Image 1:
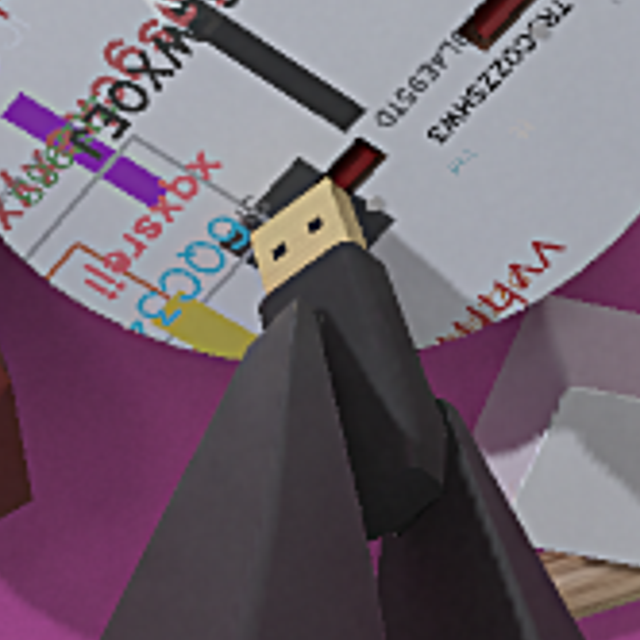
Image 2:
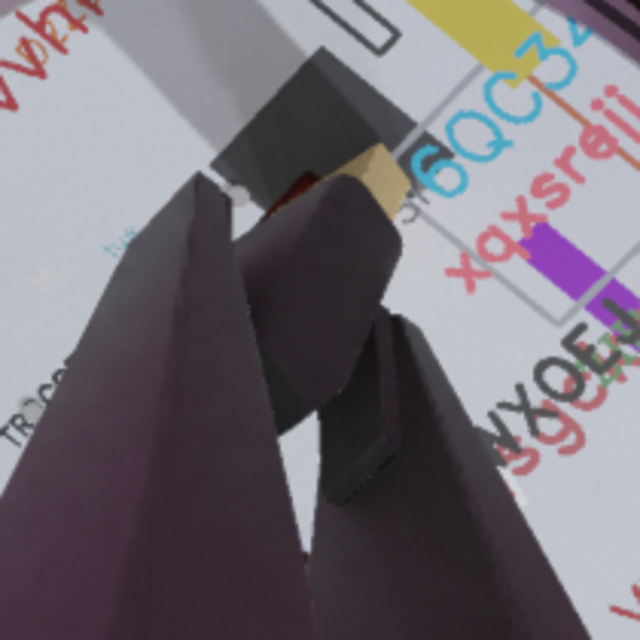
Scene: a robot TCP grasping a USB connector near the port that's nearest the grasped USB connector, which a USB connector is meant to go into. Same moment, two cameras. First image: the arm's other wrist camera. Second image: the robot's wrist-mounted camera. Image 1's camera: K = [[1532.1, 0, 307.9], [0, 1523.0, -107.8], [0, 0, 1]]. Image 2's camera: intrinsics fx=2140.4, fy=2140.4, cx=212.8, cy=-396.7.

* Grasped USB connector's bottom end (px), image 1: [298, 214]
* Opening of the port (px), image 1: [340, 181]
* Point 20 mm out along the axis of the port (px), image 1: [359, 287]
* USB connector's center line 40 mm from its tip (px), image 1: [386, 492]
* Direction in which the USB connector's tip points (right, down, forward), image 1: [-0.22, -0.50, 0.84]
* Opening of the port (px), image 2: [284, 231]
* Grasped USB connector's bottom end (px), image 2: [342, 197]
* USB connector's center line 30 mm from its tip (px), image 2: [265, 343]
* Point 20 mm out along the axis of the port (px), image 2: [264, 360]
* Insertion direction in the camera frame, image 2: [0.11, -0.23, 0.97]
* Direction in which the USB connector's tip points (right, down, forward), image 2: [0.25, -0.09, 0.96]
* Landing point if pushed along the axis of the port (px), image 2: [342, 193]
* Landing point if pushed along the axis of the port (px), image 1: [298, 211]
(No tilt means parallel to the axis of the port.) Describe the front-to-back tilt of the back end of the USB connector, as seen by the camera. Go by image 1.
Leaning away from the camera
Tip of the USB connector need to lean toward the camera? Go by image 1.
No
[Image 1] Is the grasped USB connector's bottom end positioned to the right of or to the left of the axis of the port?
Left
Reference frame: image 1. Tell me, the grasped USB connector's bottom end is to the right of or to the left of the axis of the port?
Left
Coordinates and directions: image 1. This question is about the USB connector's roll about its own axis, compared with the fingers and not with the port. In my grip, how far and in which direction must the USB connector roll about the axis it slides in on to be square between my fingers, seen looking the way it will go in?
12° counterclockwise
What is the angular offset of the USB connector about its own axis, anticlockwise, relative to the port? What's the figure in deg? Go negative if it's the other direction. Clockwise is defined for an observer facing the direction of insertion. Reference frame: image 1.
-12
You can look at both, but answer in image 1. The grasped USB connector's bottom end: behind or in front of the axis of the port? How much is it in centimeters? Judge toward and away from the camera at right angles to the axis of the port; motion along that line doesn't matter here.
Behind, 0.3 cm
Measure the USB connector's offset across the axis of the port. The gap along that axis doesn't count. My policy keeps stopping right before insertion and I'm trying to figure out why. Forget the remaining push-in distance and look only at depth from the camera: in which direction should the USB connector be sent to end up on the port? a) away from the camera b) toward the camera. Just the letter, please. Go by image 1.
b
